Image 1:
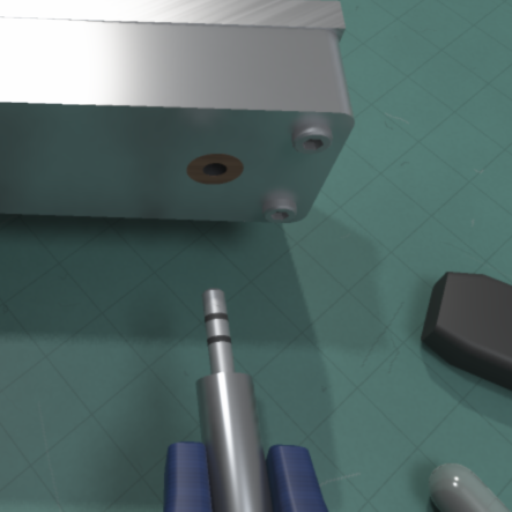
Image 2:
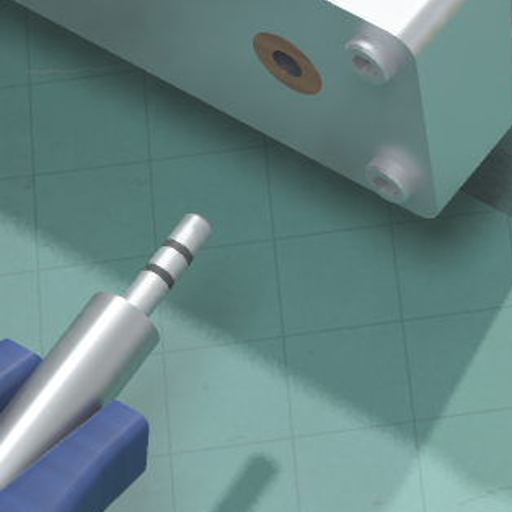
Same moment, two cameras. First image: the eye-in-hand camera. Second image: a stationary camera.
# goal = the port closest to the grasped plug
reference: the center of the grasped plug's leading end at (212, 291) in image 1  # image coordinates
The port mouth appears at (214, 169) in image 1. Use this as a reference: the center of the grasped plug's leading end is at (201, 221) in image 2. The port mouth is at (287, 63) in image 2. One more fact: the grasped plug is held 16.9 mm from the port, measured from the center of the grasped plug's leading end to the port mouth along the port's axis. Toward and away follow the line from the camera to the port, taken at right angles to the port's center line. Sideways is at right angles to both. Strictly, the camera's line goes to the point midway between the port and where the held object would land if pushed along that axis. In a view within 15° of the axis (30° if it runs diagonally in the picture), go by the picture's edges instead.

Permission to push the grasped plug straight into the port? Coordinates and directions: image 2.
No. Swing the grasped plug's rear end 3° left, pivoting on its tip. Shift the grasped plug 4.2 mm left and 7.6 mm toward the camera. Then guide it straight in.
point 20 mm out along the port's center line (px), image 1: (222, 286)
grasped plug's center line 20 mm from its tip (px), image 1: (229, 424)
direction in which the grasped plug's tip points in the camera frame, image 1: [-0.04, -0.84, 0.55]
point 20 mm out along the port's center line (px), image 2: (171, 194)
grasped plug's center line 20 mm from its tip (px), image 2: (92, 361)
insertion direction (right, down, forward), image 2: [0.53, -0.70, 0.48]
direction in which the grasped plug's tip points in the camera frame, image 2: [0.47, -0.73, 0.49]
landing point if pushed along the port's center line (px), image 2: (297, 112)
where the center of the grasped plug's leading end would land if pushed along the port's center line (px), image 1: (207, 197)
